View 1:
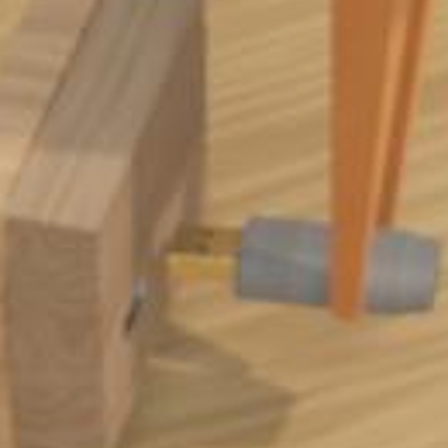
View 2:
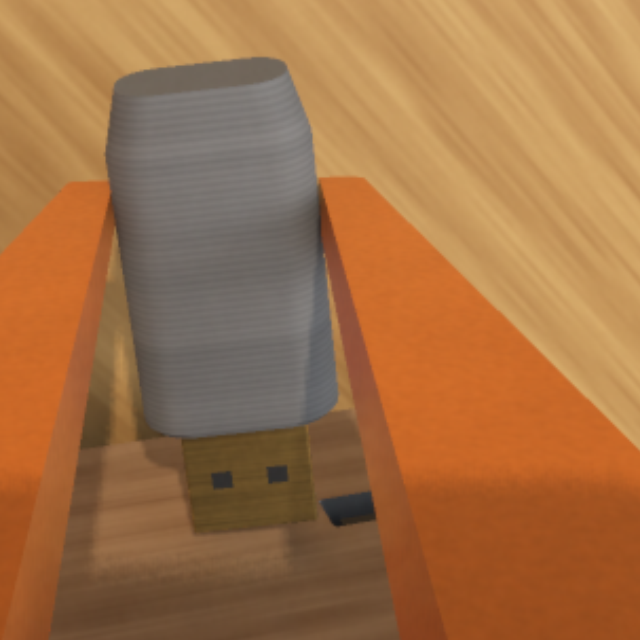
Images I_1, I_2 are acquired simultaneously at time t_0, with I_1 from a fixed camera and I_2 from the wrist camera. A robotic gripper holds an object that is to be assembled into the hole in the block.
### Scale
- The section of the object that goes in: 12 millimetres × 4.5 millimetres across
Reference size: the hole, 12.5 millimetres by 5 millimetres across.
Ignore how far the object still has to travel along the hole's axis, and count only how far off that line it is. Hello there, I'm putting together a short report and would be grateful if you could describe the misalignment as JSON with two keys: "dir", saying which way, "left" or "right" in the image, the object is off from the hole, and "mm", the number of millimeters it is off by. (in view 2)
{"dir": "left", "mm": 13}
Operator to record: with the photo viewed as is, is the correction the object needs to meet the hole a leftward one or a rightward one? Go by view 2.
Rightward
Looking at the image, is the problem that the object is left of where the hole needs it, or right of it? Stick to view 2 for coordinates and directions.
It's left of it.
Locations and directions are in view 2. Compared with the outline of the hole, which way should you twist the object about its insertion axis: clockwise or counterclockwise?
Twist it counterclockwise.
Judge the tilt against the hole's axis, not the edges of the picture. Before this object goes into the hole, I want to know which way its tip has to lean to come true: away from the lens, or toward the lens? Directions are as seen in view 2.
Toward the lens
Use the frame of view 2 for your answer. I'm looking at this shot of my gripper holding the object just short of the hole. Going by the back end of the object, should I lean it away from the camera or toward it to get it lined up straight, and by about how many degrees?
Away from the camera, 2°
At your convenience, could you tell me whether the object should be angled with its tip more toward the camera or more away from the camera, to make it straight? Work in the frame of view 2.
Toward
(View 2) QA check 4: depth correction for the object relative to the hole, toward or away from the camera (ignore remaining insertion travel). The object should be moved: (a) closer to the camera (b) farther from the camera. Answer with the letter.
b
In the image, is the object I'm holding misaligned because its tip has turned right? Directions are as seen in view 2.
Yes
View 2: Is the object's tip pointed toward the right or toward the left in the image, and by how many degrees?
Toward the right, 6°
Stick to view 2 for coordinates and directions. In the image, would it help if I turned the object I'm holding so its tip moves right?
No
